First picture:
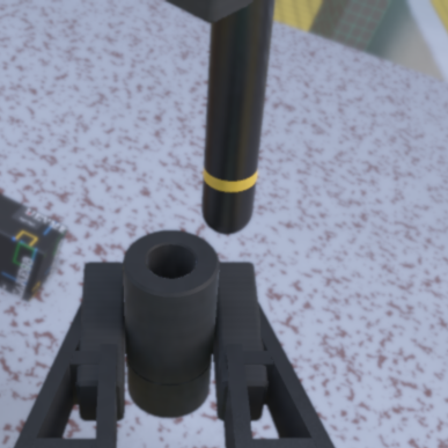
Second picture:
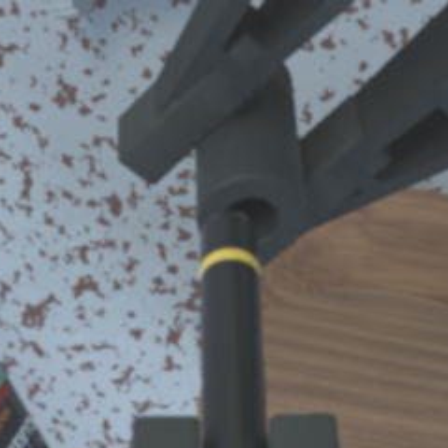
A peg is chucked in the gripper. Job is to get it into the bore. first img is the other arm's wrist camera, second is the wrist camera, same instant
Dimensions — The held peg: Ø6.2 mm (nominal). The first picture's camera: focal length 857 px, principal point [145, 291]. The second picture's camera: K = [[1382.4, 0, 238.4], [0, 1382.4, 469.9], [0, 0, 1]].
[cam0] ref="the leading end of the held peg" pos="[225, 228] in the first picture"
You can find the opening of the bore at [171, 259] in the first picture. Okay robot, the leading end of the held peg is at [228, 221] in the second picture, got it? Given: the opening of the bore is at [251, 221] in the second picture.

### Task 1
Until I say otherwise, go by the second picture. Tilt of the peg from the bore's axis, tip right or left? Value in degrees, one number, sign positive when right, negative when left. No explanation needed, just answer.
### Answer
0.5
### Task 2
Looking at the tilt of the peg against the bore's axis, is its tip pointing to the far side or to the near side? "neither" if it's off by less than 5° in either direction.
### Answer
neither
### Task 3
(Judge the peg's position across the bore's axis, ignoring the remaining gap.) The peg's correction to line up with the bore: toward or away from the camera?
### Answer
Away
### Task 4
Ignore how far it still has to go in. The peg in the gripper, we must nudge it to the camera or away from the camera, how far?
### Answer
Away from the camera, 6.5 mm.
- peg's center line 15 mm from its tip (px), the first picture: [233, 123]
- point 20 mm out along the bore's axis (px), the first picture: [173, 132]
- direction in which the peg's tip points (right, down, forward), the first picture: [0.01, 0.70, 0.71]
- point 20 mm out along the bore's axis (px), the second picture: [258, 342]
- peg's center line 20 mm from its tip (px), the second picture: [232, 353]
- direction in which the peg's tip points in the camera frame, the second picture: [-0.02, -0.76, 0.64]
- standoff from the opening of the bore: 7.8 mm
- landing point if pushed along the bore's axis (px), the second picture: [226, 176]
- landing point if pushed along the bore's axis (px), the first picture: [222, 273]
